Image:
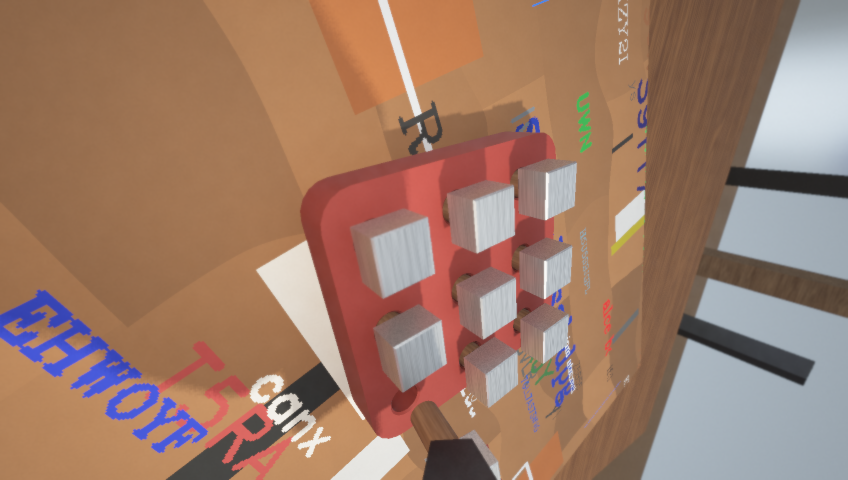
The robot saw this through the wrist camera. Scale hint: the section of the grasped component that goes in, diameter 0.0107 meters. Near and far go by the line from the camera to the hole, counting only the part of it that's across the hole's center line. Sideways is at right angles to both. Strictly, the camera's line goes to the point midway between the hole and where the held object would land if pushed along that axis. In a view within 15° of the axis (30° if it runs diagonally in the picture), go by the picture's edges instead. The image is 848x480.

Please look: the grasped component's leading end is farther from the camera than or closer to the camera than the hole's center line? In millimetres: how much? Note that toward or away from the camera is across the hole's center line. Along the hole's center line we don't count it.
Farther, 0.9 mm

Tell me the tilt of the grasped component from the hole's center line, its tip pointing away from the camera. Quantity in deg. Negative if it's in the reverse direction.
7

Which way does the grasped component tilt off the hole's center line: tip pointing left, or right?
Right
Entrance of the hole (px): (405,399)
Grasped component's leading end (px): (424,413)
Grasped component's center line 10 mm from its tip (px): (436,434)
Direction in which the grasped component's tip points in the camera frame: [-0.42, -0.26, 0.87]
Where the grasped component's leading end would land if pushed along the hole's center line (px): (409,397)
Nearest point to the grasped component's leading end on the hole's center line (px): (420,415)
